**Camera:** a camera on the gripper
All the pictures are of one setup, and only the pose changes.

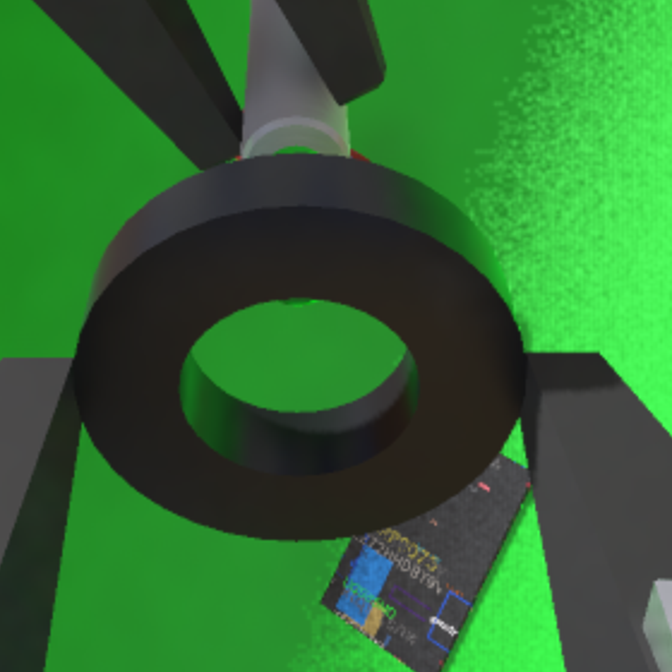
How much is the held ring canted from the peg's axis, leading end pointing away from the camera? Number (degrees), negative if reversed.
0

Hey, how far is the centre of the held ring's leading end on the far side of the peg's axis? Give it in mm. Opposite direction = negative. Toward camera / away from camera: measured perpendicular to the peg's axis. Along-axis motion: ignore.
0
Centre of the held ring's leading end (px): (298, 330)
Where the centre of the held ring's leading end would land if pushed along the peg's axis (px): (297, 283)
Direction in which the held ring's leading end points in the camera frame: [0.01, -0.55, 0.83]

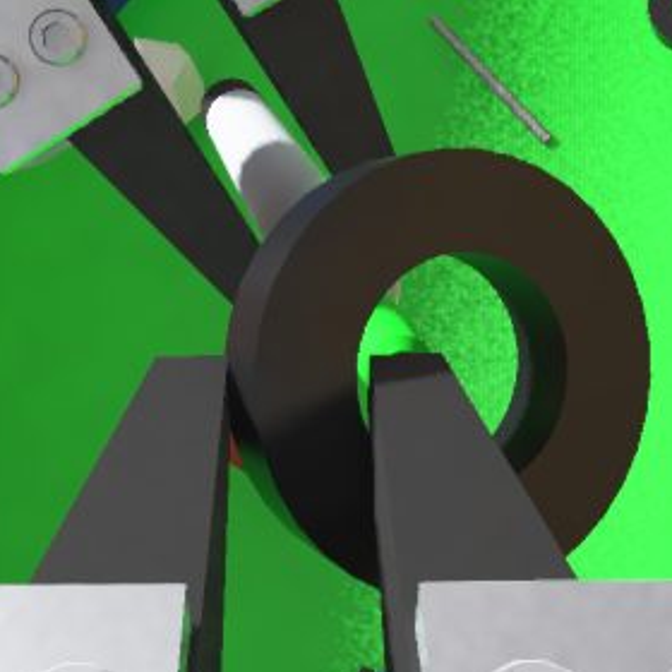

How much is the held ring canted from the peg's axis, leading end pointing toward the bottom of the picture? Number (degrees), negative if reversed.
+18

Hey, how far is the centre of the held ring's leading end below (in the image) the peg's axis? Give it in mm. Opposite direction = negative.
-4
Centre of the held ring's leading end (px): (421, 363)
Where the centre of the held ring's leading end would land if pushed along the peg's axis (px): (399, 332)
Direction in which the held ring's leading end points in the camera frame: [-0.35, 0.04, 0.94]

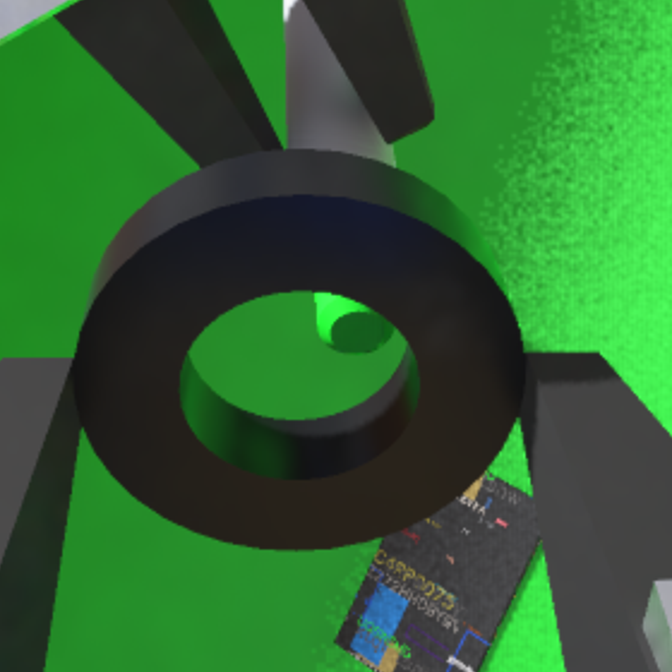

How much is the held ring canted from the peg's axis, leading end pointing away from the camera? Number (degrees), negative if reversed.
+3

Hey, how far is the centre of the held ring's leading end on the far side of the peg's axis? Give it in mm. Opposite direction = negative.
-1
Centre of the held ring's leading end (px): (296, 333)
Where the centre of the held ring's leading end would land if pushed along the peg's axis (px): (296, 326)
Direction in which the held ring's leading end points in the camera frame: [-0.01, -0.49, 0.87]

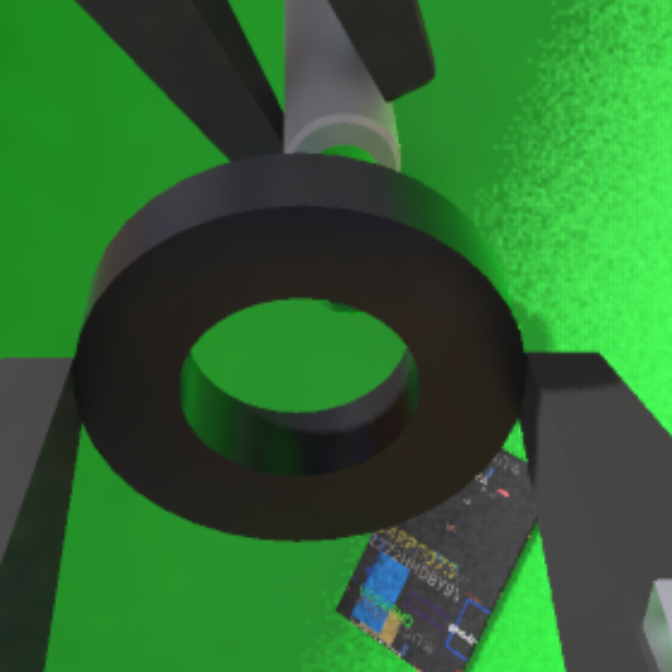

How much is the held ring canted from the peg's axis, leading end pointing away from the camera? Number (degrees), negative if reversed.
0

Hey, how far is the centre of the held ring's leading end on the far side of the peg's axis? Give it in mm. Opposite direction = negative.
+3
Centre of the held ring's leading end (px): (297, 330)
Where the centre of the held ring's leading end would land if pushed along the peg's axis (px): (297, 319)
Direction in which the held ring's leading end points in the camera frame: [0.00, -0.55, 0.83]

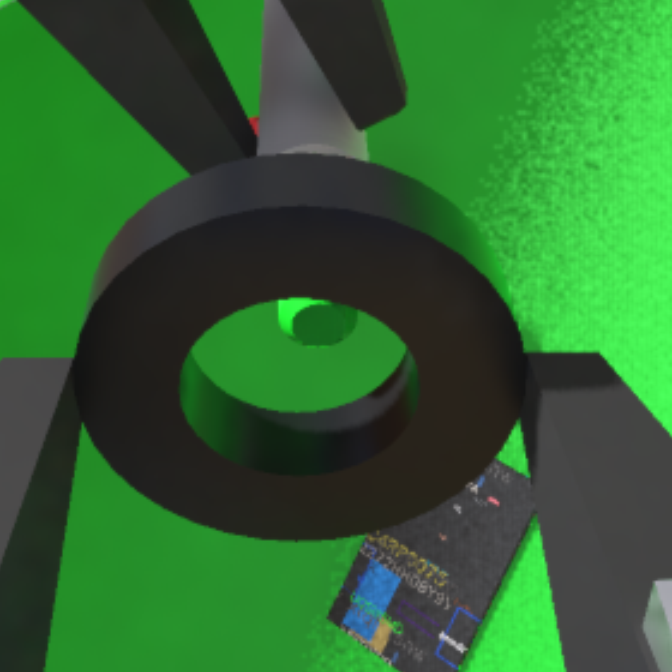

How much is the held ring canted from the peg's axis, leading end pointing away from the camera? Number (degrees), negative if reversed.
0

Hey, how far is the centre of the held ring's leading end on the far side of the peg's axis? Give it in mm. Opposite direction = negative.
0
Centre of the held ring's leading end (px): (298, 330)
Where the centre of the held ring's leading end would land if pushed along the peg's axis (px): (298, 329)
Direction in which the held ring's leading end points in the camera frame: [0.01, -0.55, 0.83]
